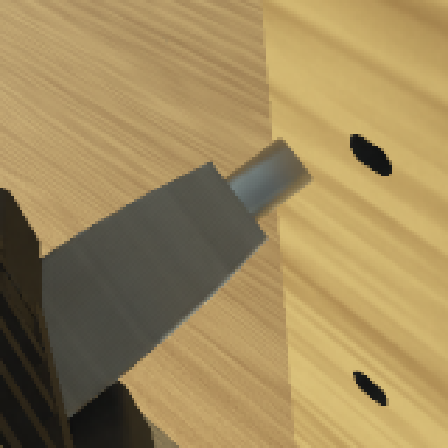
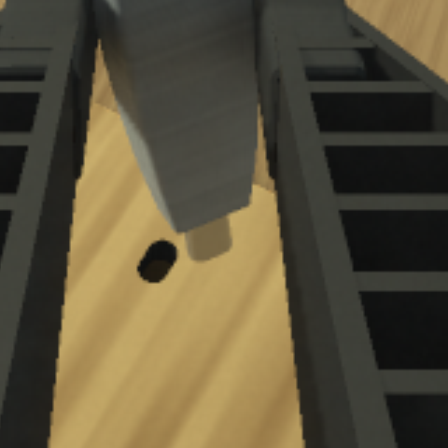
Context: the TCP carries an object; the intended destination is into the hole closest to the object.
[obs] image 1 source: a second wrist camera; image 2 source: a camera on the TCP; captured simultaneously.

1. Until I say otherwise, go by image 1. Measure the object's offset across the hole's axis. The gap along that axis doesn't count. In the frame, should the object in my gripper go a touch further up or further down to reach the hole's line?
down
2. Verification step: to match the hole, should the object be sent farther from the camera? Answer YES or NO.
YES
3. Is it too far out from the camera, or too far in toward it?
Too far in toward the camera, 5.4 mm.
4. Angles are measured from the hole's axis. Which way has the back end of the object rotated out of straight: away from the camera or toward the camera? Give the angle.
Away from the camera, 21°
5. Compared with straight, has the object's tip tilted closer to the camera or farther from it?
Closer to the camera.
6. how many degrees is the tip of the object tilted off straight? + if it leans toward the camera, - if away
+21°
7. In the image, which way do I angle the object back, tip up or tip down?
Tip down
